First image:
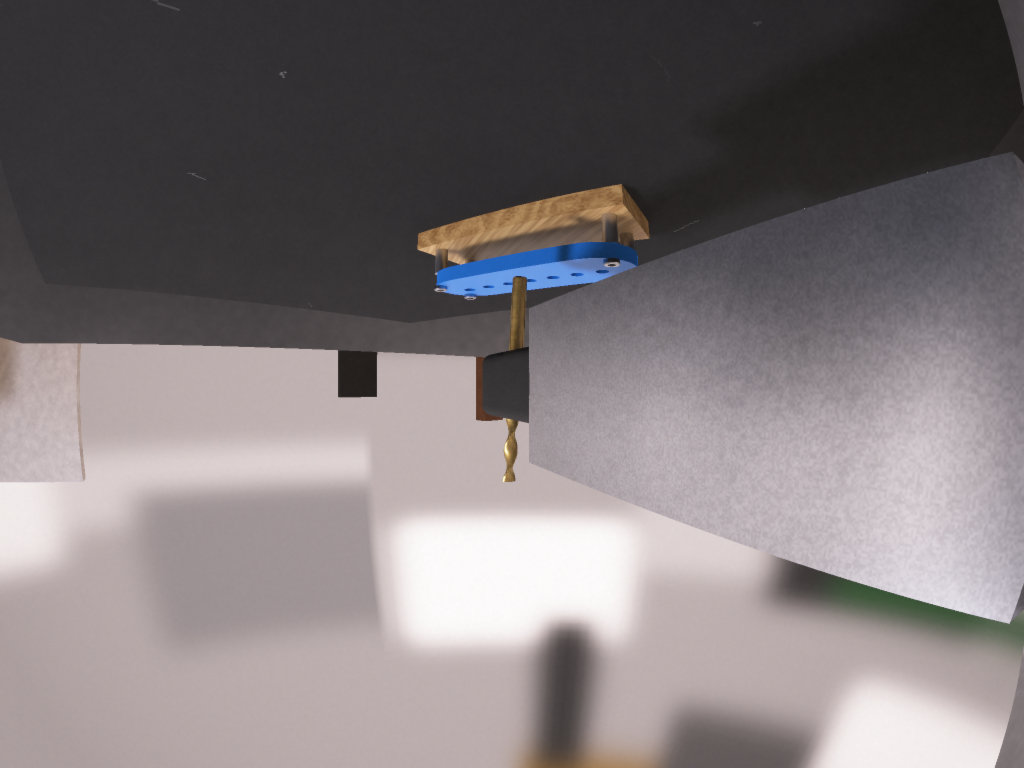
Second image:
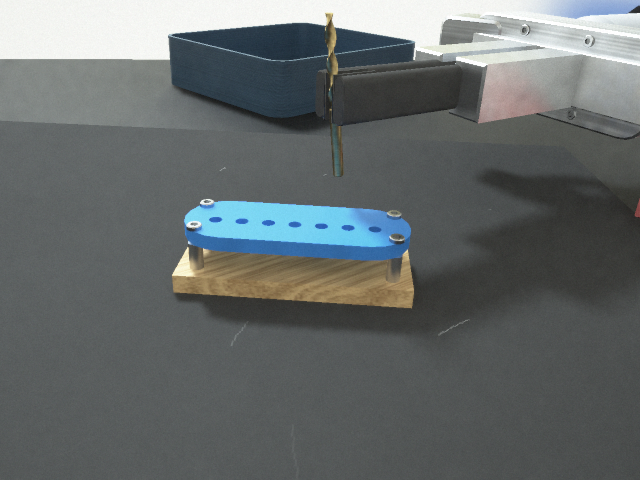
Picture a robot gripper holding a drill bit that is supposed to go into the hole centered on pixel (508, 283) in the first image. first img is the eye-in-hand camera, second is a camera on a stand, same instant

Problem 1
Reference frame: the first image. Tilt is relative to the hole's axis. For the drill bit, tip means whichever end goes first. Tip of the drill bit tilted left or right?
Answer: Right
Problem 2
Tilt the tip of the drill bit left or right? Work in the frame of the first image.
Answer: Left
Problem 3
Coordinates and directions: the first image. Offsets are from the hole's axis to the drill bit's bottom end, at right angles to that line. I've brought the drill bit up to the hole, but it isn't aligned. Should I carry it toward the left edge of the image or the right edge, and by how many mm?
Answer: The left edge, 3.6 mm
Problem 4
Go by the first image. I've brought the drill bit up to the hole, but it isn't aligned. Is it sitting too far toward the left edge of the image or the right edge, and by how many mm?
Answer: The right edge, 3.6 mm
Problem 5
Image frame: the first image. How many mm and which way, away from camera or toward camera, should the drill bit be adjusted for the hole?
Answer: 38.3 mm away from the camera.
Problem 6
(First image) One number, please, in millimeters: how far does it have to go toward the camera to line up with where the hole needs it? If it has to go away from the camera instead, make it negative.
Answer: -38.3 mm
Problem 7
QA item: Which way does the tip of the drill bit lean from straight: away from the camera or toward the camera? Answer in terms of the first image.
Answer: The tip leans 6° toward the camera.
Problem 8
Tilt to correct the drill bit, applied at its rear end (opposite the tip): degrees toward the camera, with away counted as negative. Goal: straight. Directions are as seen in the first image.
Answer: 6°
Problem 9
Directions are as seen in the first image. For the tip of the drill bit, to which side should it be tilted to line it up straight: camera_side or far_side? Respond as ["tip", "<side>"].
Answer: ["tip", "far_side"]
